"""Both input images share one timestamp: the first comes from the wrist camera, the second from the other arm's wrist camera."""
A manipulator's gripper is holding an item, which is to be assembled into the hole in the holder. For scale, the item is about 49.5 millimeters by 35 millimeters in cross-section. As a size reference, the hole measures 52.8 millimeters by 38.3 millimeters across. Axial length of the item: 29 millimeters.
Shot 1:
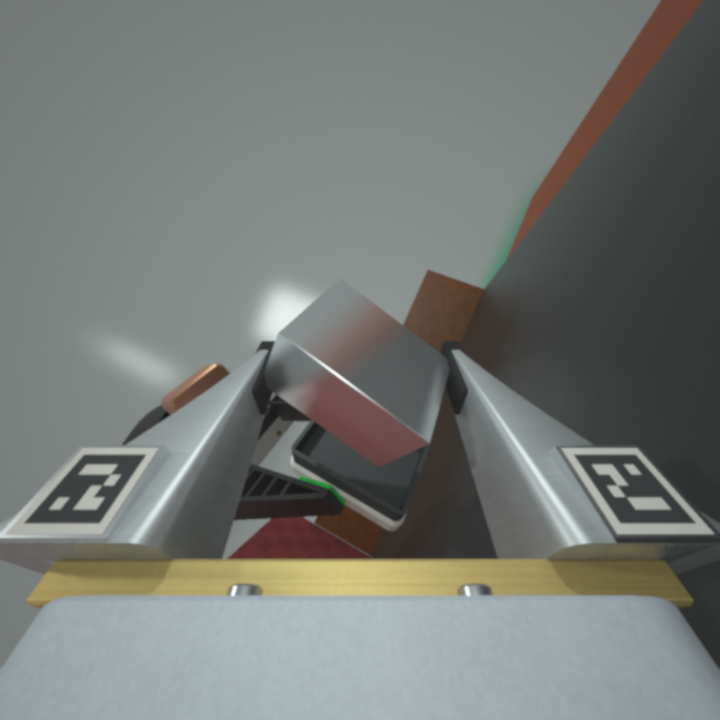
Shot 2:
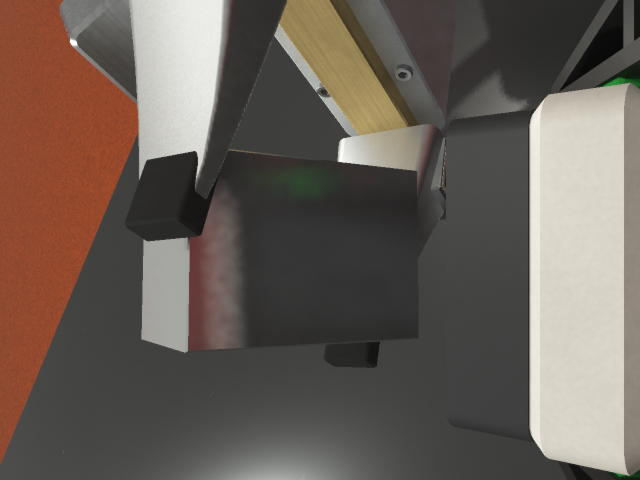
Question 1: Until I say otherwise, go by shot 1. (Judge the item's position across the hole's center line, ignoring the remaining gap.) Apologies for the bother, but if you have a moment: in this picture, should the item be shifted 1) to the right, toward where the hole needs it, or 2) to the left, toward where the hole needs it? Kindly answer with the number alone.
1
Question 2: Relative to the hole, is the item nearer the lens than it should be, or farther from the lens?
Farther
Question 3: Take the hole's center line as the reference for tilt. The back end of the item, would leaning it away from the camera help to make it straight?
Yes
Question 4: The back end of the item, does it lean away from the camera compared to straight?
No
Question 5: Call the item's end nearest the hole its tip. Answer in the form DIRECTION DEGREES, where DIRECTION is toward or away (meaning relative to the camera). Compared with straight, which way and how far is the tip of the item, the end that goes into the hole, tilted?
away 5
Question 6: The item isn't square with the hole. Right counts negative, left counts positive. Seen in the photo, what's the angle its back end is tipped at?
-21°
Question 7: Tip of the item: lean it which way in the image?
Right
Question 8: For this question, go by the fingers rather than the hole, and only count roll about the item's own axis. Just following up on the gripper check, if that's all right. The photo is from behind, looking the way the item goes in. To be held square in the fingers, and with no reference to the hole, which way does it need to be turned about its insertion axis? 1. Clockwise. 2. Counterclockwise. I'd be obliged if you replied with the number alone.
2
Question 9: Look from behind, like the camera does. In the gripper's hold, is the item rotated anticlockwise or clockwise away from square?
It's rotated clockwise by 27 degrees.
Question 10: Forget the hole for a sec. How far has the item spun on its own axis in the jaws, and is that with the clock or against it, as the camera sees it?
27 degrees with the clock
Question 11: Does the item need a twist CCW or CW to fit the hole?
It needs a 3° twist CW.
